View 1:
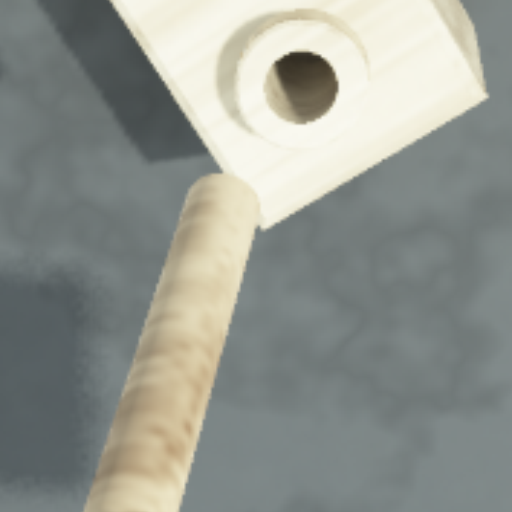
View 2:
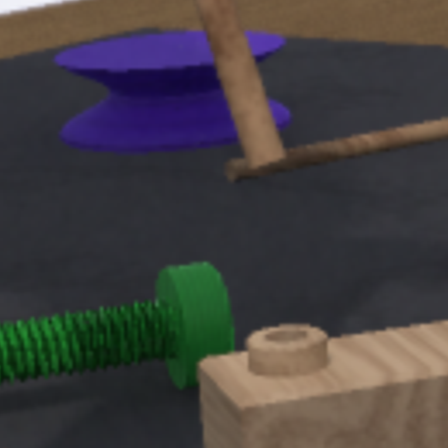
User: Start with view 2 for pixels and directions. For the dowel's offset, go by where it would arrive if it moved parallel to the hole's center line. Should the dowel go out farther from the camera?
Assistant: No
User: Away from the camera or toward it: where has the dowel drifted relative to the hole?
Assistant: Away from it
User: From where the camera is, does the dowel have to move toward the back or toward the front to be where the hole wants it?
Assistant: front
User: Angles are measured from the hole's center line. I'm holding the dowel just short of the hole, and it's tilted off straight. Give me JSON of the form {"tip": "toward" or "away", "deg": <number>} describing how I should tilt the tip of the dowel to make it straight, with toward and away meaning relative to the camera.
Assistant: {"tip": "away", "deg": 9.9}
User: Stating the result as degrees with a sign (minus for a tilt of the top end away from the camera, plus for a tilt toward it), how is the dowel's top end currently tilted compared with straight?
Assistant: -9.9°
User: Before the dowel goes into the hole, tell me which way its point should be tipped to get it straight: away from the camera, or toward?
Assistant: Away
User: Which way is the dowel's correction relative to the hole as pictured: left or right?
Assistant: Right
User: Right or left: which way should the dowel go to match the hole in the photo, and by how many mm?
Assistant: Right, 1 mm
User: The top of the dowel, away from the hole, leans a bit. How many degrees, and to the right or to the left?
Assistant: 13.8° to the left
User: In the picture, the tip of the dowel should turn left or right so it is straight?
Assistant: left
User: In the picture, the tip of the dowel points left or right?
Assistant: right
